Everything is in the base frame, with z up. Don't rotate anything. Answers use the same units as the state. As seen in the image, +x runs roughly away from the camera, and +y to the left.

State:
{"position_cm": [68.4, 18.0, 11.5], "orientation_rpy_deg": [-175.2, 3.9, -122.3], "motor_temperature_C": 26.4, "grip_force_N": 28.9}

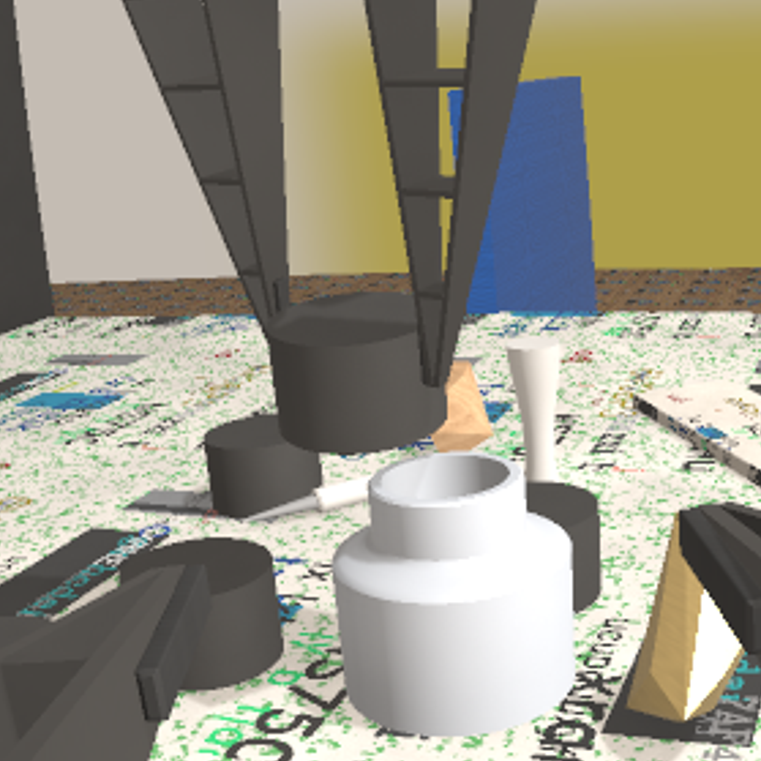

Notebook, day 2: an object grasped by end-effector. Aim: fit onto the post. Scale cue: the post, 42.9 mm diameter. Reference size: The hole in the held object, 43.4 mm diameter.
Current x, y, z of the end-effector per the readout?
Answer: [68.4, 18.0, 11.5]

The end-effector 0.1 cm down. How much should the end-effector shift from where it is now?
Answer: [0.0, 0.0, -0.1]
